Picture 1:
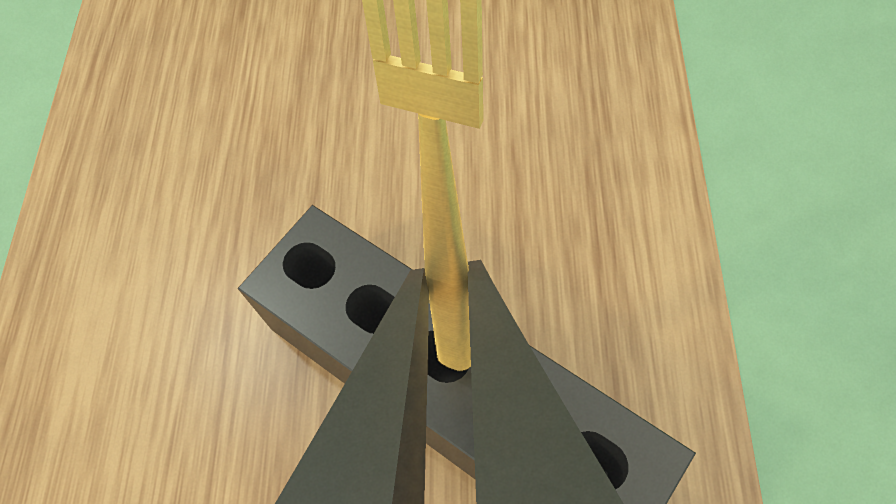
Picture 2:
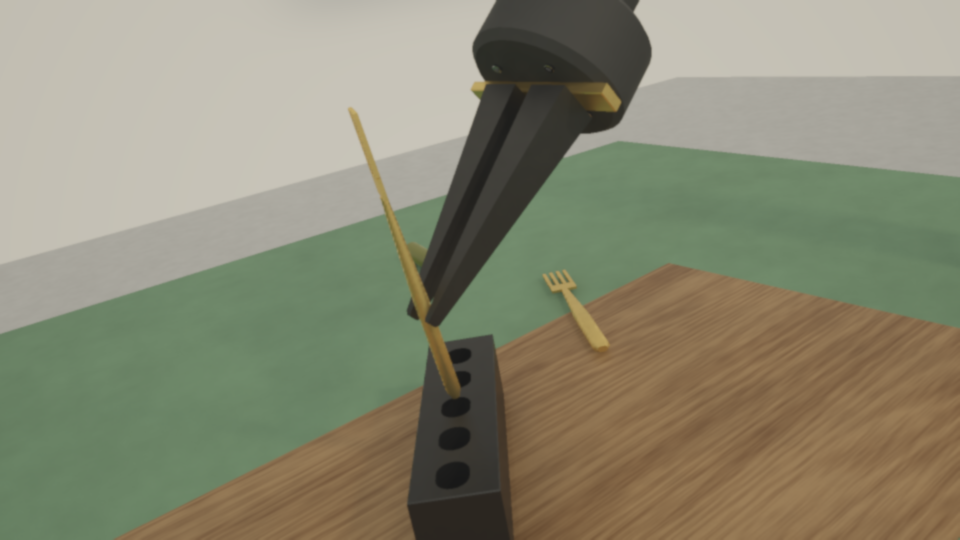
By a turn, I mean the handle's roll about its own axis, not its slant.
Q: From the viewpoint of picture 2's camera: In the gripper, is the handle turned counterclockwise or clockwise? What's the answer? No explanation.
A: Clockwise
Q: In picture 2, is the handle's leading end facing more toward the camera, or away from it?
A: Away
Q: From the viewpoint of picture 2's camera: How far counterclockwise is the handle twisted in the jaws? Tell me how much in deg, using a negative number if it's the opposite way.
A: -26
